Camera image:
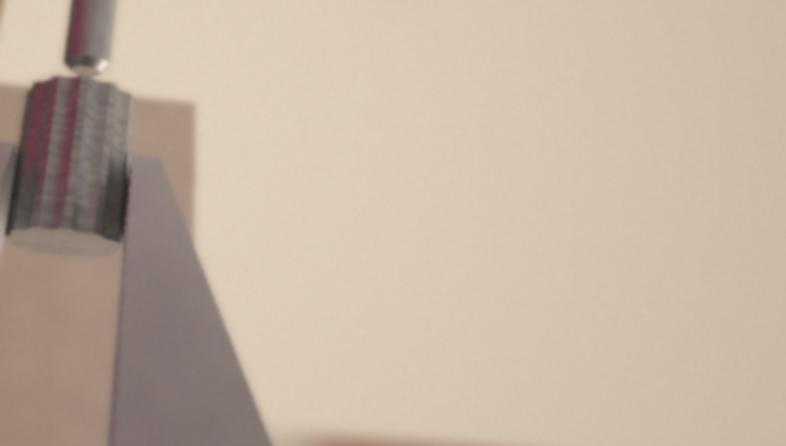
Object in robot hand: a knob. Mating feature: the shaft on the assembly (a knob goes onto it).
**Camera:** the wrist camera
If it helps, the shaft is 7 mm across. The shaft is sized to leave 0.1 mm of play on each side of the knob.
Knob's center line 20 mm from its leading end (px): (64, 238)
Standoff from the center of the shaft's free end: 5 mm

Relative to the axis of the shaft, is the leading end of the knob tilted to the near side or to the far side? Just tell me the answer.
Far side

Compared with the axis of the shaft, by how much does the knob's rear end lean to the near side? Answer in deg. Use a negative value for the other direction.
6
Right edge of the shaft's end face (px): (101, 73)
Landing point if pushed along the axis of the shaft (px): (86, 63)

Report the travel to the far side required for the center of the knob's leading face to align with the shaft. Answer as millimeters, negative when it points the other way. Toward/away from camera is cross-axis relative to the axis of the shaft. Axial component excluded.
3

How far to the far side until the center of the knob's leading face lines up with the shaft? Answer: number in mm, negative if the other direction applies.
3
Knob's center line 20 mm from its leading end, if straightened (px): (64, 241)
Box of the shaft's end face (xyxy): [70, 66, 101, 77]
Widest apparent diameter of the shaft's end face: 31 px
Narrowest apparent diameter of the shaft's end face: 11 px
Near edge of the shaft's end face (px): (86, 66)
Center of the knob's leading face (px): (81, 99)
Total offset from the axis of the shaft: 3 mm
